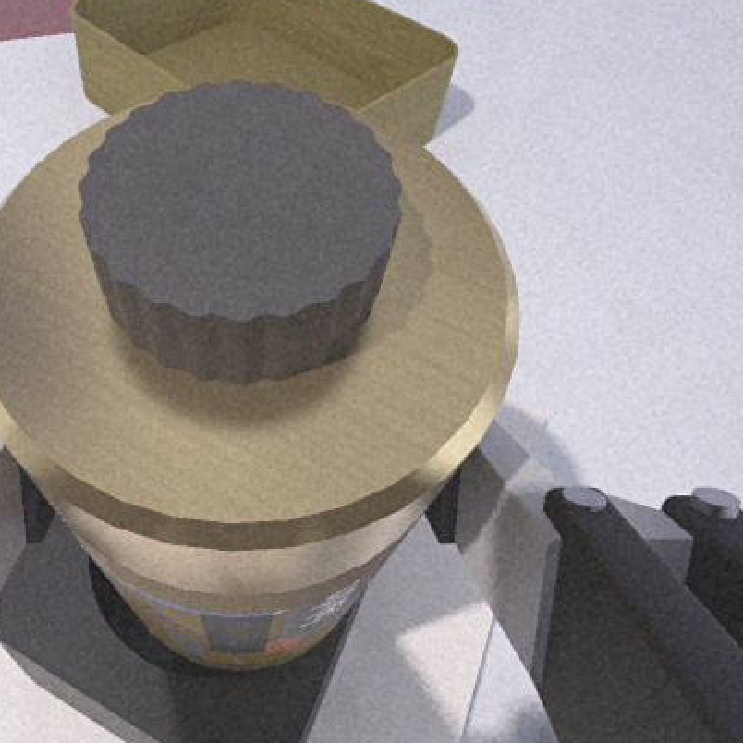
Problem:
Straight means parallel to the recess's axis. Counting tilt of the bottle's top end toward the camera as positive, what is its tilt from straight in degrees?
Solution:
8°
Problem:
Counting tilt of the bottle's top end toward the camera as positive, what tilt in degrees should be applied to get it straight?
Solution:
-8°
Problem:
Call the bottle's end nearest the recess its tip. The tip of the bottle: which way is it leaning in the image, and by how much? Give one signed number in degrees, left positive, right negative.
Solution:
-2°
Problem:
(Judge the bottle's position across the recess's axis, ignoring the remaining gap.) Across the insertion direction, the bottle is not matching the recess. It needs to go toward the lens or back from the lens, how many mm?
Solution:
Back from the lens, 1.0 mm.
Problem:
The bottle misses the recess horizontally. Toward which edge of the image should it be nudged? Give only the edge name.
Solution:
left
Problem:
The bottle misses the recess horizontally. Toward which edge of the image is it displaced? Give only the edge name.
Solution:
right
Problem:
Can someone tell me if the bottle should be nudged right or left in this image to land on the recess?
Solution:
It should be nudged left.
